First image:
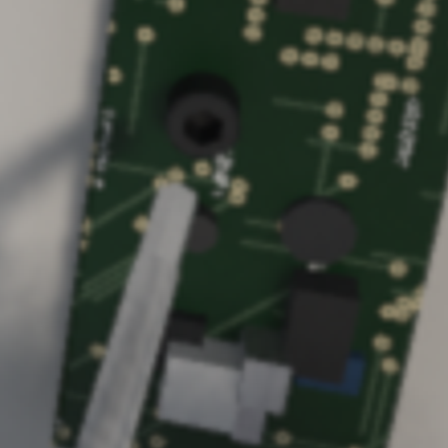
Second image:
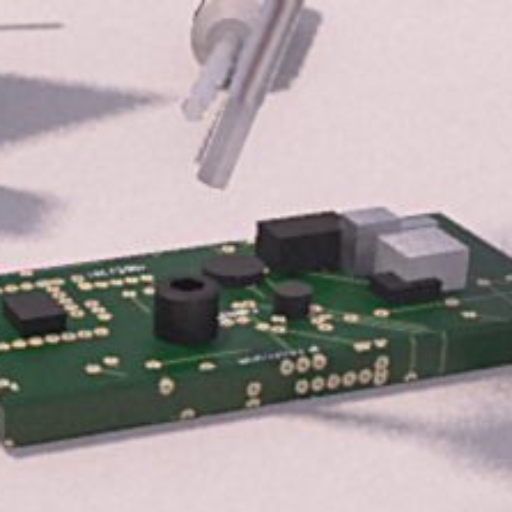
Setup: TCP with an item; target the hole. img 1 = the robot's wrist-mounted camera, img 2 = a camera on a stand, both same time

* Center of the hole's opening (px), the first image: (203, 128)
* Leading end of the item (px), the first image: (178, 196)
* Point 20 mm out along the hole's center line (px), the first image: (201, 224)
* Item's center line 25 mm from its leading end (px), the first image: (118, 395)
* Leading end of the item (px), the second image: (210, 181)
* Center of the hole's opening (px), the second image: (187, 284)
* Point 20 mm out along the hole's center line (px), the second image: (193, 113)
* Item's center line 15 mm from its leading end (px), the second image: (262, 55)
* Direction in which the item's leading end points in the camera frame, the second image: [-0.32, 0.81, 0.50]
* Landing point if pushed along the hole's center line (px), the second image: (206, 289)
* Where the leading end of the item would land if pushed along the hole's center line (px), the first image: (180, 137)

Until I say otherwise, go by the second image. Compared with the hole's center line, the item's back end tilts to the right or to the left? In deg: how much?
Right, 19°

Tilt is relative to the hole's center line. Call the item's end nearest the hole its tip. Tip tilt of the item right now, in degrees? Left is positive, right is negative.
+19°

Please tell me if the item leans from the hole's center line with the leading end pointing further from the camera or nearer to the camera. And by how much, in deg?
0°

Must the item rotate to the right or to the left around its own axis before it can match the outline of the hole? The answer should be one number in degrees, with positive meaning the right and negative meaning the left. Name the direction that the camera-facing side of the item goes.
-3

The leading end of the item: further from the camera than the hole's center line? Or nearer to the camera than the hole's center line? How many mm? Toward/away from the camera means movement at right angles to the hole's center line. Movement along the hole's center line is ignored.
Nearer, 1.3 mm

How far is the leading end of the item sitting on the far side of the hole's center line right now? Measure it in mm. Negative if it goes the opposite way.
-1.3

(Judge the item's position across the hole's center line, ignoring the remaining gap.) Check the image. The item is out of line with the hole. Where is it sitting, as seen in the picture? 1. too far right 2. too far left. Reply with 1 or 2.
1

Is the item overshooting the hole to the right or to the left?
right

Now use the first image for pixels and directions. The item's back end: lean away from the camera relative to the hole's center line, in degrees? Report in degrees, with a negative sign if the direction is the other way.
17

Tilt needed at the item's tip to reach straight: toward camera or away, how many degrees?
Away, 17°
